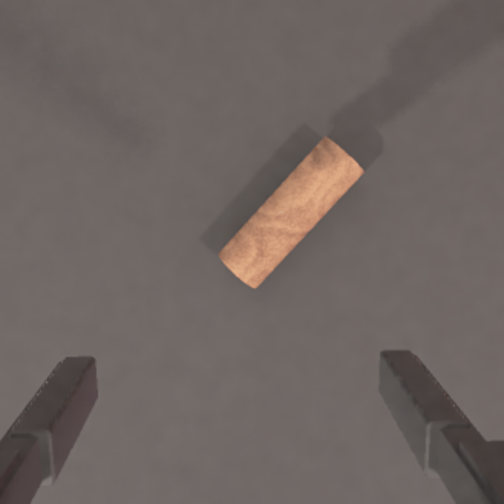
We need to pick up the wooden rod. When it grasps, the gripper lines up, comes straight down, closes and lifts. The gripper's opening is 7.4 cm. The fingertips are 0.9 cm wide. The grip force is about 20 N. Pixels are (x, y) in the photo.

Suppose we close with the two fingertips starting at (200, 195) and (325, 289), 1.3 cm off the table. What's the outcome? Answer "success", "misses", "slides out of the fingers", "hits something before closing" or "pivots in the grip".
success
